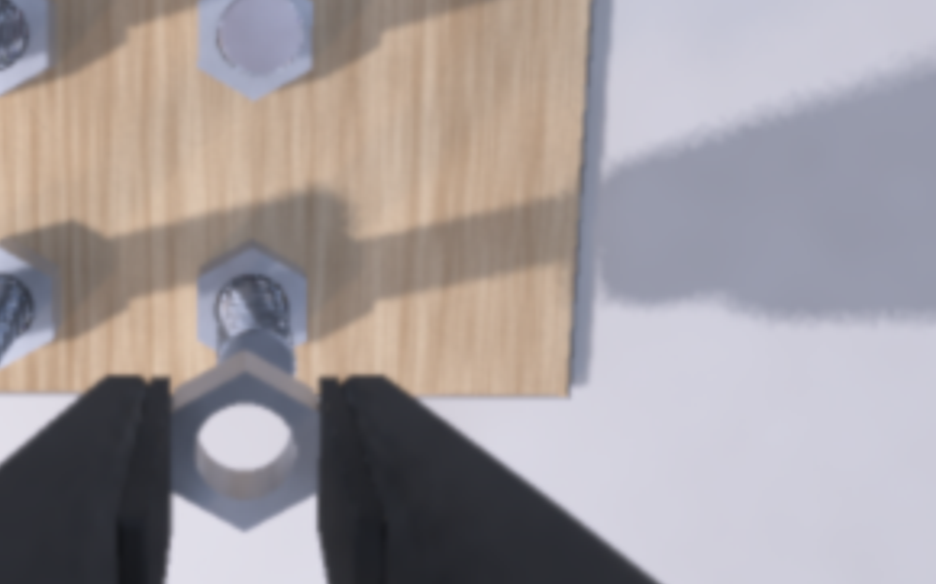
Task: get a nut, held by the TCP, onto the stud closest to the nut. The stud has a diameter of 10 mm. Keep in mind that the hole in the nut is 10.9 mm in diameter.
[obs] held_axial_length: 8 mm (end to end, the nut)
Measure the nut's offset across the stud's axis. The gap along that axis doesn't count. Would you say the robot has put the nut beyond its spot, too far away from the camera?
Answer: Yes
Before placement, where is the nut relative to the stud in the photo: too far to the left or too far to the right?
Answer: It's too far to the left.
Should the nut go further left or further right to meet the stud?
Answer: right
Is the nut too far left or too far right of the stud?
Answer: left
